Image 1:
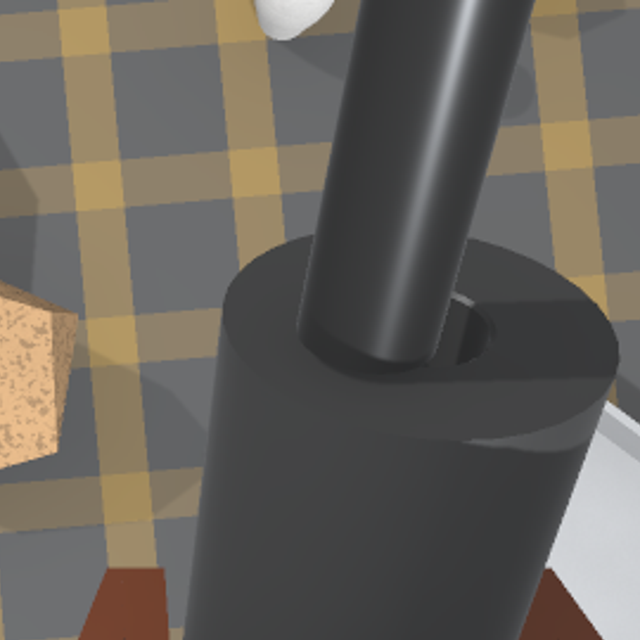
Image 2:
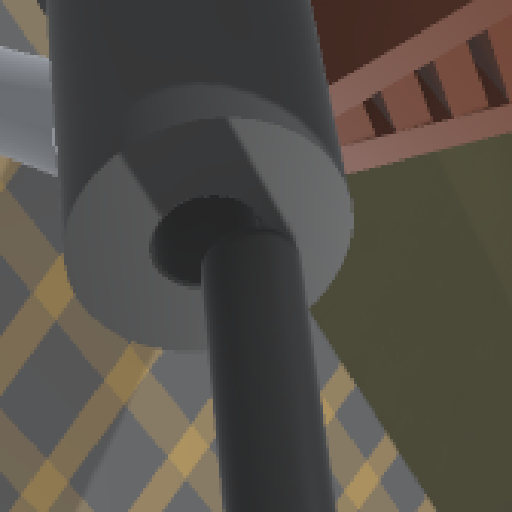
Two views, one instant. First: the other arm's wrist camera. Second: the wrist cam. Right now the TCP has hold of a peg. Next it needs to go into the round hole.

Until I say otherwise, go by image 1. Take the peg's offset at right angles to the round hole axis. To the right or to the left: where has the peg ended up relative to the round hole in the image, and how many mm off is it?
To the left, 2.4 mm
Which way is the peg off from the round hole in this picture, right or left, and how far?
Left, 2.4 mm
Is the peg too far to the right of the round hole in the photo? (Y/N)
N
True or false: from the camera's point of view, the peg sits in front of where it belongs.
True
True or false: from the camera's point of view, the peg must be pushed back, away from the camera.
True
